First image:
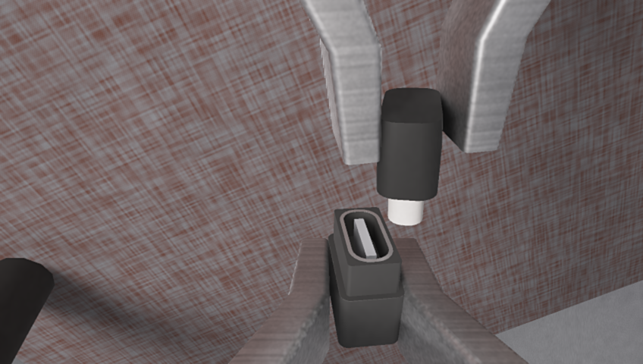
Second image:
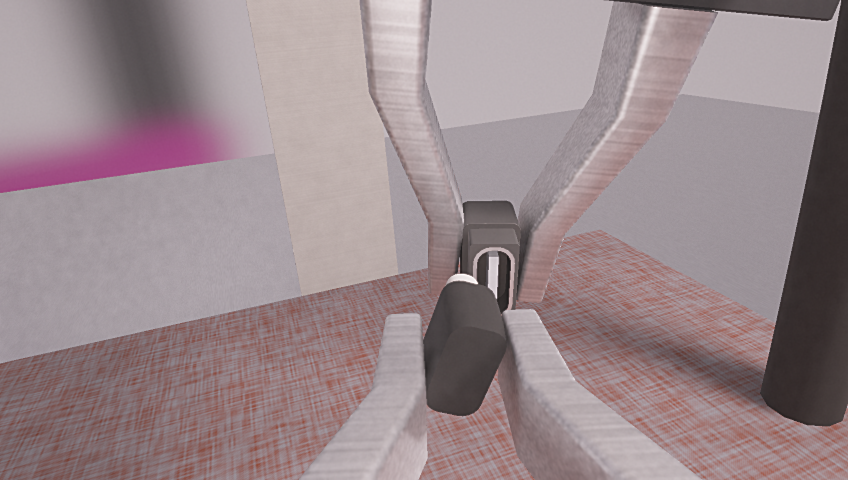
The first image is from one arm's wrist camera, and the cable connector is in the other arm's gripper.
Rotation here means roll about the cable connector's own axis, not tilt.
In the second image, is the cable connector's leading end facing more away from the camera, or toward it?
away
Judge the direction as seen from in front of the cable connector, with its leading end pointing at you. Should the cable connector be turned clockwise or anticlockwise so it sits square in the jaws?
clockwise
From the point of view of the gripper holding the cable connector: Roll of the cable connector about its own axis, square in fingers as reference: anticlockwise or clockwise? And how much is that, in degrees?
18 degrees clockwise
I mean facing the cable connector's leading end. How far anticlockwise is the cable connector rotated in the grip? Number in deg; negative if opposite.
18
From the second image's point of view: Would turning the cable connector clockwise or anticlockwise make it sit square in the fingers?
anticlockwise
